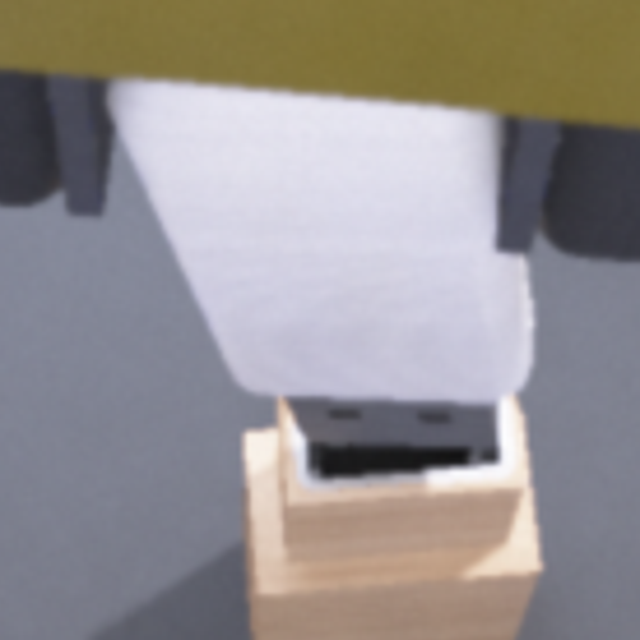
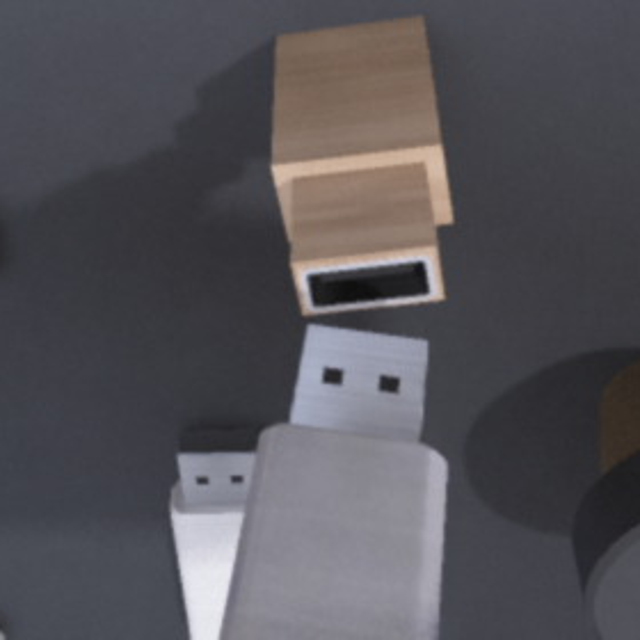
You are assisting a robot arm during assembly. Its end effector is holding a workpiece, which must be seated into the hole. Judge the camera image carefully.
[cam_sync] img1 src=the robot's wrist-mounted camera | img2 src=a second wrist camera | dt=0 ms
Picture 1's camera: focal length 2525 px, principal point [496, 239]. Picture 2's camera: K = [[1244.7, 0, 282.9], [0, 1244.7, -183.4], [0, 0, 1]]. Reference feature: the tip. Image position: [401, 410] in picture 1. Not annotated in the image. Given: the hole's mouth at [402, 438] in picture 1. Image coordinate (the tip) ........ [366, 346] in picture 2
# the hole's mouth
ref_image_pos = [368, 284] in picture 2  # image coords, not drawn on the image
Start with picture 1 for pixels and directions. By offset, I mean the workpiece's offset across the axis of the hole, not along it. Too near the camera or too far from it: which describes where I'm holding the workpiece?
Too near the camera.
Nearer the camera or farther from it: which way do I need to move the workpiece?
Farther from it.
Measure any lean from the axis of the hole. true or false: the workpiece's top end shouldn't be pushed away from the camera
false
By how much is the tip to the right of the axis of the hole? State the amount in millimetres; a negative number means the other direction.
-0.4
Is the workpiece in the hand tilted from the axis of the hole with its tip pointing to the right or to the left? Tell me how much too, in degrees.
right, 8 degrees
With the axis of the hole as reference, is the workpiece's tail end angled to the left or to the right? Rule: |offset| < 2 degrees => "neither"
left
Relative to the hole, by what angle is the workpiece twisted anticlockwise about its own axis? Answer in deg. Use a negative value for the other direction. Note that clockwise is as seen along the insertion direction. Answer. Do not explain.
-10
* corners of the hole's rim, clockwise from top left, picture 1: [301, 409], [495, 394], [504, 466], [307, 482]
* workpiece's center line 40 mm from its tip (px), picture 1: [319, 130]
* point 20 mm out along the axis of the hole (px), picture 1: [423, 319]
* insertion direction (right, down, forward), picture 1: [-0.09, 0.41, 0.91]
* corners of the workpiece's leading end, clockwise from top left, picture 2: [306, 322], [429, 338], [427, 370], [306, 353]
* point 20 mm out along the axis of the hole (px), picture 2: [378, 458]
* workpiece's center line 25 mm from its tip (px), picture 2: [333, 603]
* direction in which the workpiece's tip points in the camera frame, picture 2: [0.17, -0.46, 0.87]
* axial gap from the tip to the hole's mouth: 7.1 mm
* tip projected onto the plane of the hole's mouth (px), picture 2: [363, 289]
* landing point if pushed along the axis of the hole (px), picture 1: [395, 449]
